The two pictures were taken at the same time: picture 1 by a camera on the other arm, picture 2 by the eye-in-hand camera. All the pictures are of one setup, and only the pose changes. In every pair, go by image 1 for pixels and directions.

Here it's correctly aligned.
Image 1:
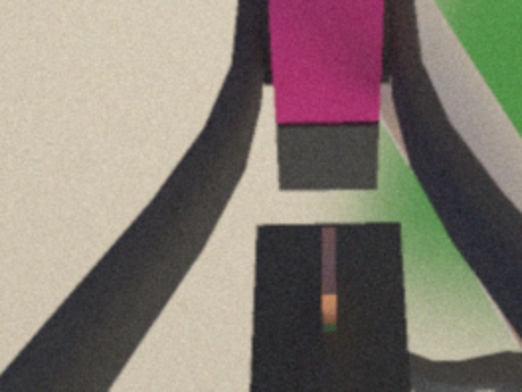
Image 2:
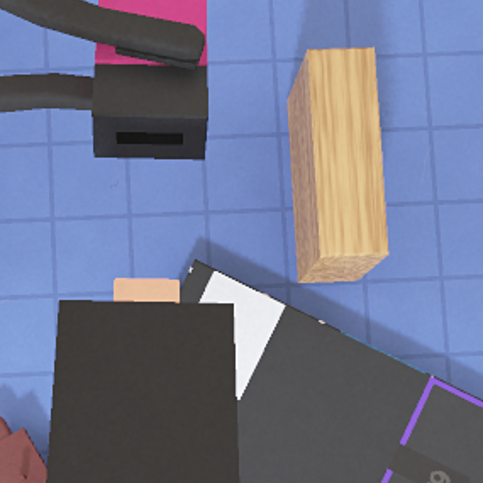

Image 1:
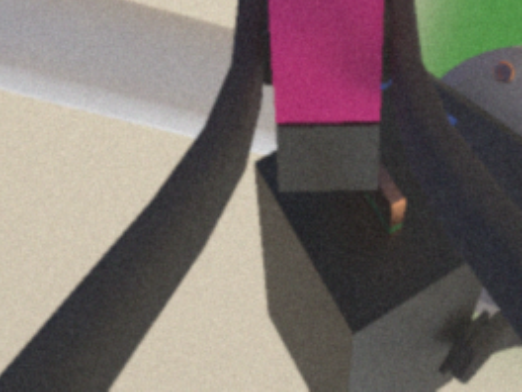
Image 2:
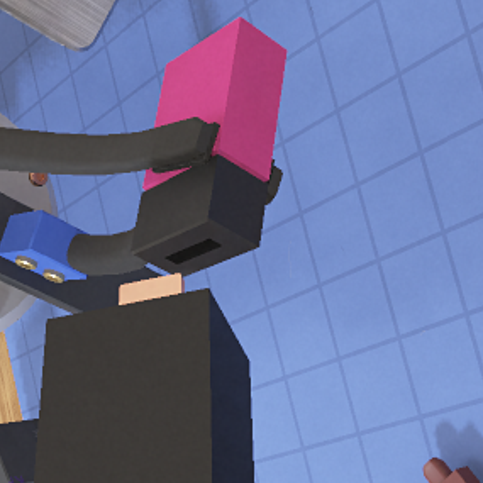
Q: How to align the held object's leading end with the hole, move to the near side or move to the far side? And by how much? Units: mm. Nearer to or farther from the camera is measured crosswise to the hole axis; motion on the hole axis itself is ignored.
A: far side, 1.1 mm
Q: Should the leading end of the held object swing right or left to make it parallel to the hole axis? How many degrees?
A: left, 1°
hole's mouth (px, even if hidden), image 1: (327, 120)
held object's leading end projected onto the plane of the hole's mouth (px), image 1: (377, 128)

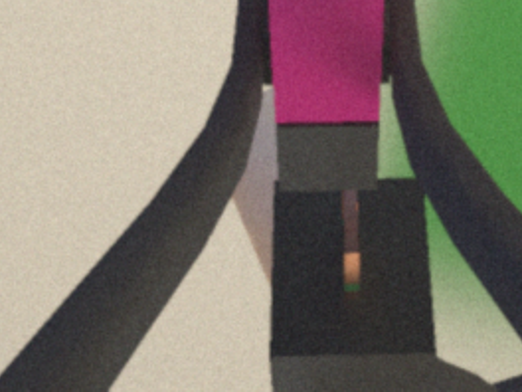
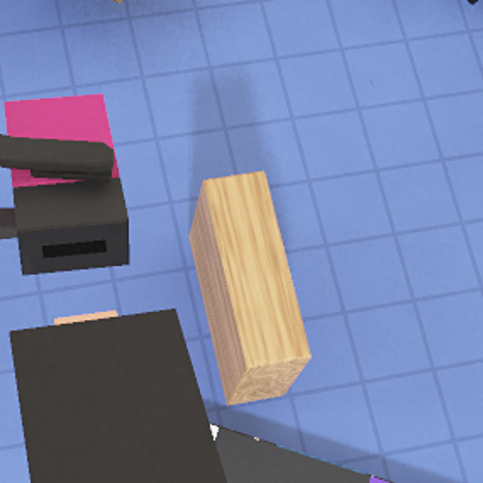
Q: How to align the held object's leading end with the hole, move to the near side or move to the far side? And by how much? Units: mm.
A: far side, 0.1 mm
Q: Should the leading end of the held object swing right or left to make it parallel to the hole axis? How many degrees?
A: 0°
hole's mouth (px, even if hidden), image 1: (327, 120)
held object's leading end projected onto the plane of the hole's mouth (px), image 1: (351, 120)

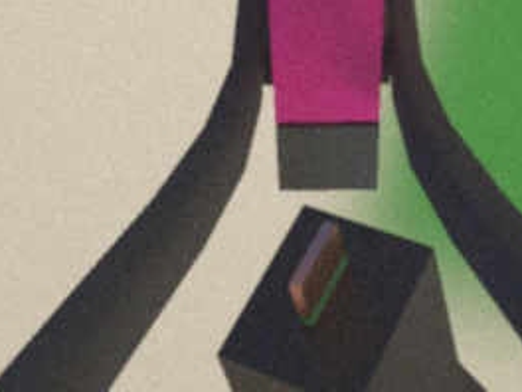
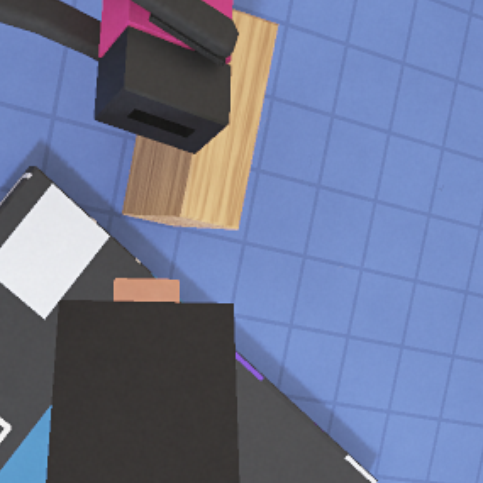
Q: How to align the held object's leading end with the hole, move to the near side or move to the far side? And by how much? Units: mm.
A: far side, 0.1 mm
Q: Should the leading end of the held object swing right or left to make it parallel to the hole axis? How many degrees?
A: right, 10°
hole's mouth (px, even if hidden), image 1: (327, 120)
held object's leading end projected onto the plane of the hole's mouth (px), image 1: (309, 121)

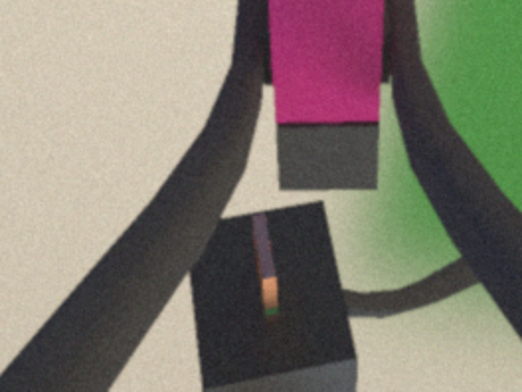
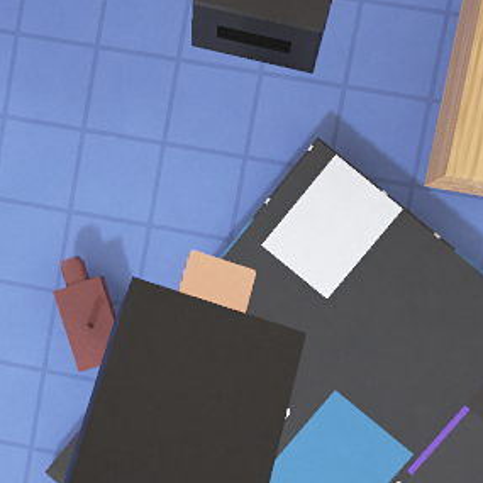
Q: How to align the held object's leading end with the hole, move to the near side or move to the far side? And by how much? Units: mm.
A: near side, 4.3 mm
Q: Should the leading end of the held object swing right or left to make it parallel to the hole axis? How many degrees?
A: 0°
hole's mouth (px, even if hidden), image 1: (327, 120)
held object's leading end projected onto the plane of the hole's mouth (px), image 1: (253, 94)

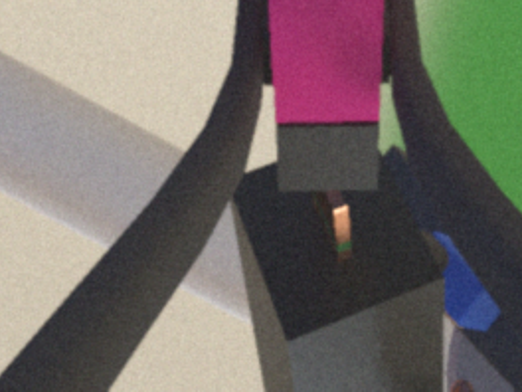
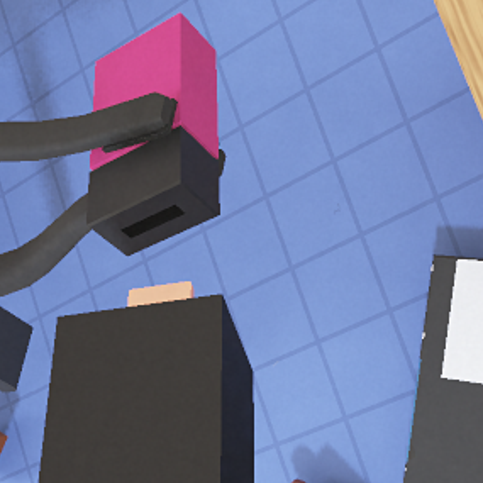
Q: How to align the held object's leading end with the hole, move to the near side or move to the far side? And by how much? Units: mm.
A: near side, 1.7 mm
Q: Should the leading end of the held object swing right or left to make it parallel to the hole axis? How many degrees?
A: right, 3°
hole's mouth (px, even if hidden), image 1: (327, 120)
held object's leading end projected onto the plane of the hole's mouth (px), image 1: (325, 107)
